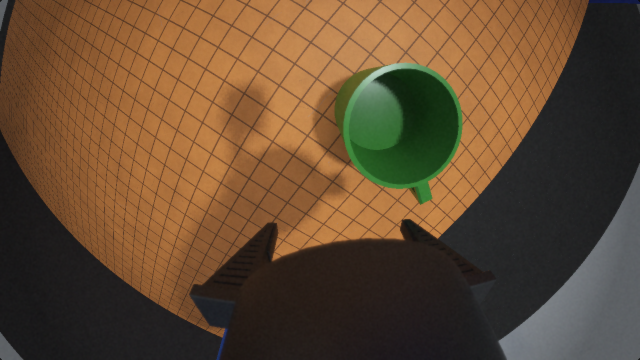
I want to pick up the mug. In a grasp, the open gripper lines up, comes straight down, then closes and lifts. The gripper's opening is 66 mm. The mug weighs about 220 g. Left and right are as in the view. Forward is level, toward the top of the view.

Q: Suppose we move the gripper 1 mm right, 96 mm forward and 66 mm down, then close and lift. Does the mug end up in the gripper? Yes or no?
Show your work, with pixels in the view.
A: Open fingertips: (288, 48) and (383, 49)
Their height above the table: 58 mm
Way in: clear.
Between the pads: nothing. They close 8 mm to the side of it.
Answer: No

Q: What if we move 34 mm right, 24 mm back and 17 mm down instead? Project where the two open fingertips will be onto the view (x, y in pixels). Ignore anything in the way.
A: (338, 241) and (431, 235)

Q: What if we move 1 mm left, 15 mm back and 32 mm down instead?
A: (285, 217) and (381, 215)

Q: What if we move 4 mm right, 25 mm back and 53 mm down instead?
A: (296, 213) and (379, 211)

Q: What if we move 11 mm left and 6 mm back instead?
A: (258, 235) and (379, 233)

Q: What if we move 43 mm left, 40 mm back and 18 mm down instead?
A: (229, 255) and (320, 258)

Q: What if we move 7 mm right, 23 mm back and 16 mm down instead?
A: (296, 241) and (396, 237)

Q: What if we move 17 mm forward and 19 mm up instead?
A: (266, 222) and (420, 217)

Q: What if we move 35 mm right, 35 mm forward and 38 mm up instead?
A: (362, 210) and (515, 200)
